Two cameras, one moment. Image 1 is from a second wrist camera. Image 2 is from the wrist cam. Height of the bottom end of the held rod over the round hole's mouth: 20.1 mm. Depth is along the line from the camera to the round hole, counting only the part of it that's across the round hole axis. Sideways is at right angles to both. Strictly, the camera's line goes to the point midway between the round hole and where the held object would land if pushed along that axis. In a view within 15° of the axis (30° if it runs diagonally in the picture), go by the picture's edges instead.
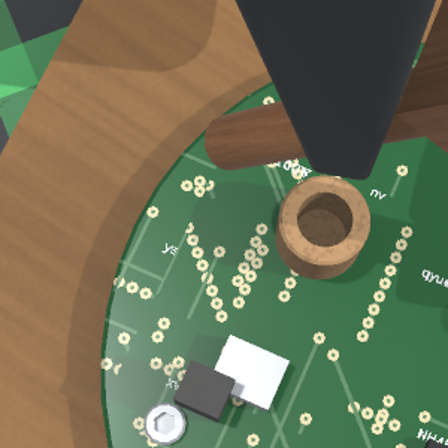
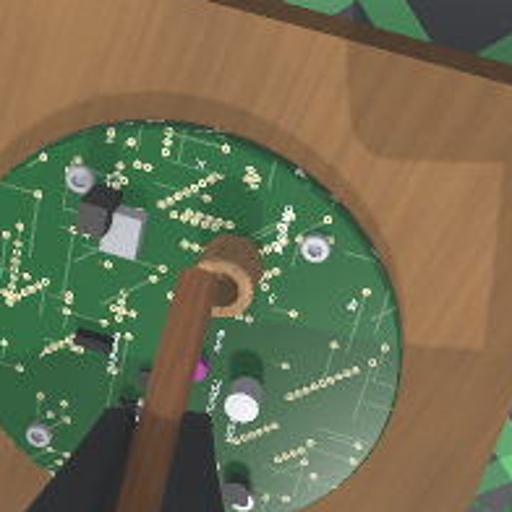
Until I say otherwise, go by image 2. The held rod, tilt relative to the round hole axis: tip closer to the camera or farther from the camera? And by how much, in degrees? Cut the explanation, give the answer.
Closer, 30 deg

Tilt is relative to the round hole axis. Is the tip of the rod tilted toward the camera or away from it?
toward

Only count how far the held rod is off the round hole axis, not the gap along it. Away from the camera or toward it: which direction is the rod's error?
Toward the camera.

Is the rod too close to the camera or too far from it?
Too close

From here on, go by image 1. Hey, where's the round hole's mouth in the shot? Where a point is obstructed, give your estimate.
[325, 219]

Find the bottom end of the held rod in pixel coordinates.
[228, 142]

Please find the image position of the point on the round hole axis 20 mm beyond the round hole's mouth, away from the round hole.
[339, 179]

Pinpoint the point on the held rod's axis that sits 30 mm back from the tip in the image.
[398, 106]

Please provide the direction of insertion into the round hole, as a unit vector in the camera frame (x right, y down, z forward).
[-0.10, 0.24, 0.97]

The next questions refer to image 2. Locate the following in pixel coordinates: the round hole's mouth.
[219, 289]

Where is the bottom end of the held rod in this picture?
[199, 278]

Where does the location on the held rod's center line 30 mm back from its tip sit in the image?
[149, 465]

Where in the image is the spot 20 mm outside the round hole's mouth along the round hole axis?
[191, 348]

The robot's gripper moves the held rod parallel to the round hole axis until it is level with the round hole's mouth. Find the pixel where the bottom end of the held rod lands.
[227, 224]

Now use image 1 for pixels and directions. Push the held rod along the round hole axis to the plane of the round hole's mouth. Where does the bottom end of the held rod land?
[228, 187]
